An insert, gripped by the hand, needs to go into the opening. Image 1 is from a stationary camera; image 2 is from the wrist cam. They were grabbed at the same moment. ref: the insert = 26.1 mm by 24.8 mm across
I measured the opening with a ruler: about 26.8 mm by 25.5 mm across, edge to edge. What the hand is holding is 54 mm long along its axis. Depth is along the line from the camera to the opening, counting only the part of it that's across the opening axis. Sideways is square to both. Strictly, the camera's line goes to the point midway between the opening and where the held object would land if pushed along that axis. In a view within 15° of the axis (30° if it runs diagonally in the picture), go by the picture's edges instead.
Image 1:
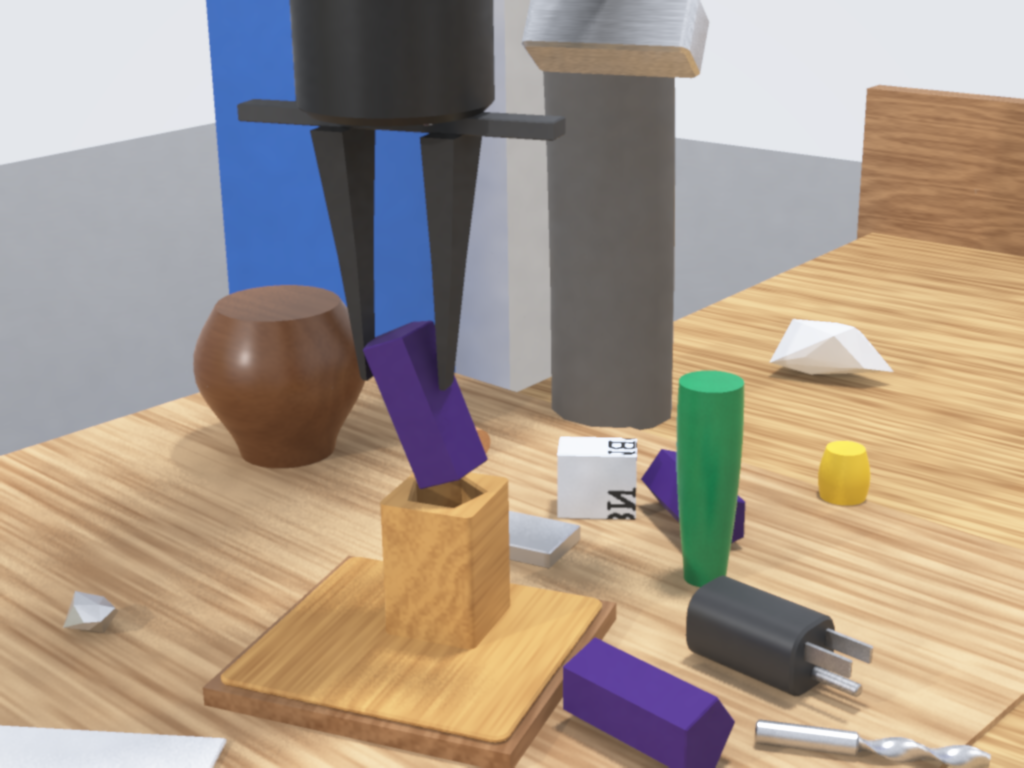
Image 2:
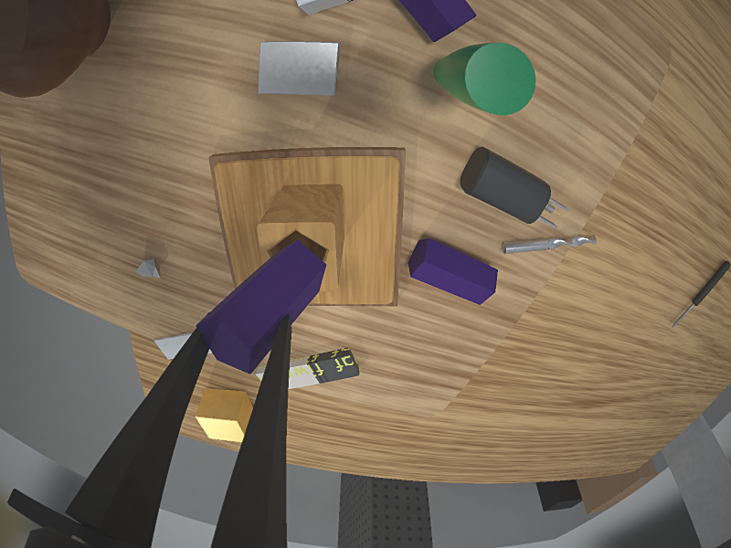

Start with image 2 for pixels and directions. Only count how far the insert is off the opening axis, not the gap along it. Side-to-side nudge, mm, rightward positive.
-2.4 mm
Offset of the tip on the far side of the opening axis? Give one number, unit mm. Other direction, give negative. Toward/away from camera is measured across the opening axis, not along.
-1.4
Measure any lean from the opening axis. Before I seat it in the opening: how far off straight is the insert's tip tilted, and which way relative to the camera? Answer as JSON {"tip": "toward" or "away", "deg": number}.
{"tip": "toward", "deg": 8.6}
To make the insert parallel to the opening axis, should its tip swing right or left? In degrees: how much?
Left, 19.6 degrees
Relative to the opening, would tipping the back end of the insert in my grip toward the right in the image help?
Yes
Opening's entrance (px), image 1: [445, 490]
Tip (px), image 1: [452, 472]
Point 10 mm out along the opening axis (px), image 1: [444, 464]
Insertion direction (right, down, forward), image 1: [0.01, 0.94, 0.34]
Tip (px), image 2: [301, 266]
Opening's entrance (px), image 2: [298, 259]
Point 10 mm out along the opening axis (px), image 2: [294, 270]
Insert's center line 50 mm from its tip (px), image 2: [230, 339]
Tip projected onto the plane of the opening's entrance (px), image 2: [304, 258]
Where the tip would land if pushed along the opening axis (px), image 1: [452, 491]
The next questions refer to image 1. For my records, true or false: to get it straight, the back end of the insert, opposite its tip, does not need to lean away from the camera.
True
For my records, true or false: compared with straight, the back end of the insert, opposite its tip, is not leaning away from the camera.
False
